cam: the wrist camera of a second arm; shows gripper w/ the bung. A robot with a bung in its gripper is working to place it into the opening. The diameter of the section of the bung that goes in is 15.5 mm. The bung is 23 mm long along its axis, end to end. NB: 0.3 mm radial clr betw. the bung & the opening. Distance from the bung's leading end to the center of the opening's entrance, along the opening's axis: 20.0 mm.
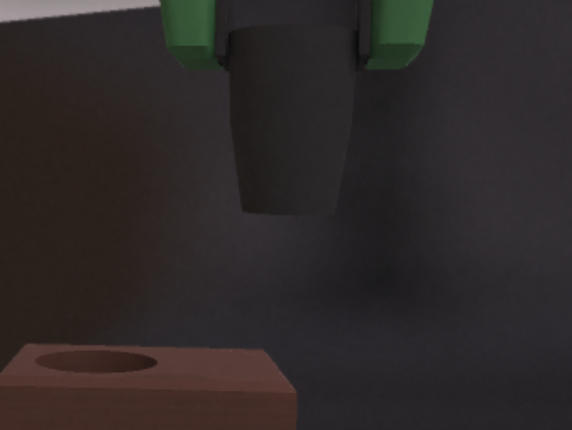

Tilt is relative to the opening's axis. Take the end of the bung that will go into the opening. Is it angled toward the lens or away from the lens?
Away from the lens

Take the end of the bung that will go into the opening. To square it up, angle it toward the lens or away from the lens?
Toward the lens

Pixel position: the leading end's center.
(287,212)

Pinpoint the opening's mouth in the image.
(96,360)

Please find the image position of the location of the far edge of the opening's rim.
(102,350)

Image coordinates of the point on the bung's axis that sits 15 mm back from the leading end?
(290,96)

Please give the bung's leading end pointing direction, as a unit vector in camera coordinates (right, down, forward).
[-0.02, 1.00, 0.07]

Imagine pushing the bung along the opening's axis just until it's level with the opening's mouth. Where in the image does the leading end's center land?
(283,365)

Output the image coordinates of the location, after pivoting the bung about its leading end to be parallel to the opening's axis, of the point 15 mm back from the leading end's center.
(290,96)

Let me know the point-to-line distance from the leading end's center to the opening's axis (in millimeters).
24.4
